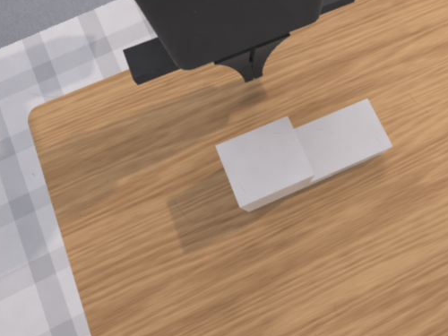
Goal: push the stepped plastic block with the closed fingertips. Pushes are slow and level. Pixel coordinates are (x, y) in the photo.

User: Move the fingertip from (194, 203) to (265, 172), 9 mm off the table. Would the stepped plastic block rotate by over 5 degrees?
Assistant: No
